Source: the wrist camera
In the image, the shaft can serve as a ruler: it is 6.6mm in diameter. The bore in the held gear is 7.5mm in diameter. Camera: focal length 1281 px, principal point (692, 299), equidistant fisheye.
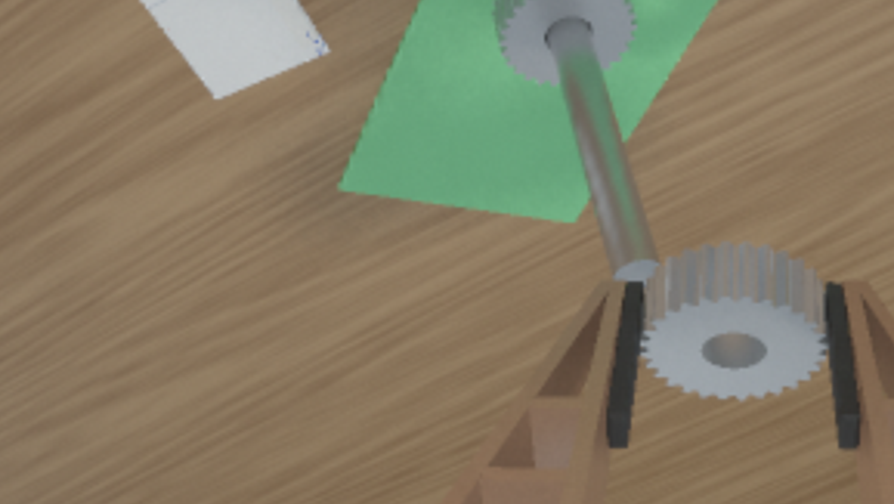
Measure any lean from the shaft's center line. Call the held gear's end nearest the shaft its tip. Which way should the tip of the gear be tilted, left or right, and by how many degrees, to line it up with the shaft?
Left, 16 degrees
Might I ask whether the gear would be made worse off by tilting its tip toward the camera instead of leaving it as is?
No
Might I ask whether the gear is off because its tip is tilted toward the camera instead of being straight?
No
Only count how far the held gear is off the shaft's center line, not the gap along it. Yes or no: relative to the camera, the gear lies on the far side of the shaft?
No
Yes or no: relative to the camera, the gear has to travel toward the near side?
No
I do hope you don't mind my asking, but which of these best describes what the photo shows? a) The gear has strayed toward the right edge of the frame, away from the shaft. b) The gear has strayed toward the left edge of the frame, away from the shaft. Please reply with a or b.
a
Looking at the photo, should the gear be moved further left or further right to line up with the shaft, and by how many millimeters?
Further left, 10.5 mm
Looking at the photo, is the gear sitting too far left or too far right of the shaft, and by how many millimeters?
Too far right, 10.5 mm
